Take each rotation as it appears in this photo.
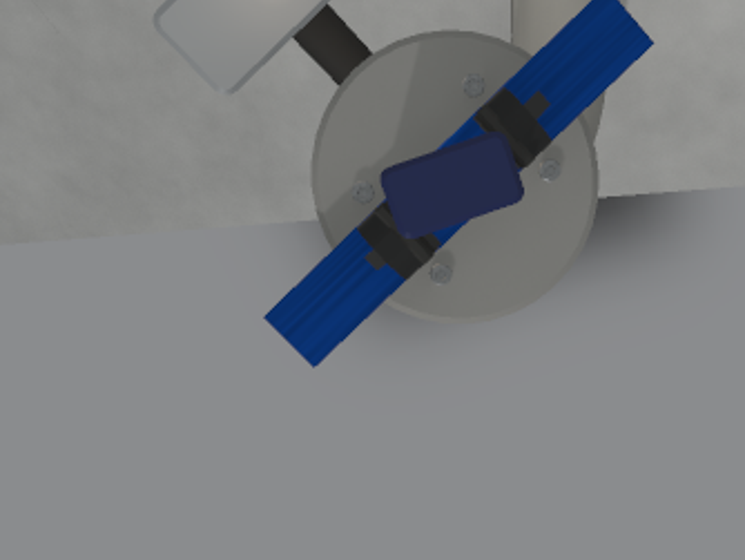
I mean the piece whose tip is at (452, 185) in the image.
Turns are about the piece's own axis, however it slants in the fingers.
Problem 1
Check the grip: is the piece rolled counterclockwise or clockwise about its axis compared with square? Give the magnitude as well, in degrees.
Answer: clockwise, 24°
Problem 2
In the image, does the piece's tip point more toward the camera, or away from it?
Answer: toward
